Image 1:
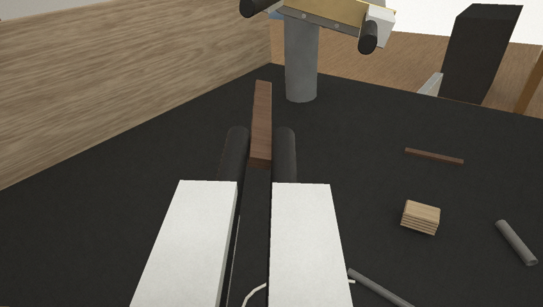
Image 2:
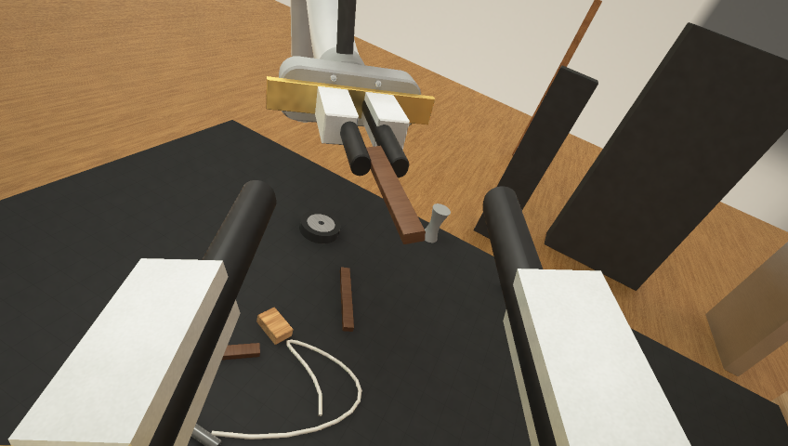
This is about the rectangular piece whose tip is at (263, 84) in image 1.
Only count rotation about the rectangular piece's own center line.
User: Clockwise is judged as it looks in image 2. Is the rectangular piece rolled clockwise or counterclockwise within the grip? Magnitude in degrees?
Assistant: 12 degrees counterclockwise
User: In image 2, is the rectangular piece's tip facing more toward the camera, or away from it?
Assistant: toward
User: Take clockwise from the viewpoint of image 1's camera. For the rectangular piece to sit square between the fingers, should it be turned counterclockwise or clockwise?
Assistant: counterclockwise
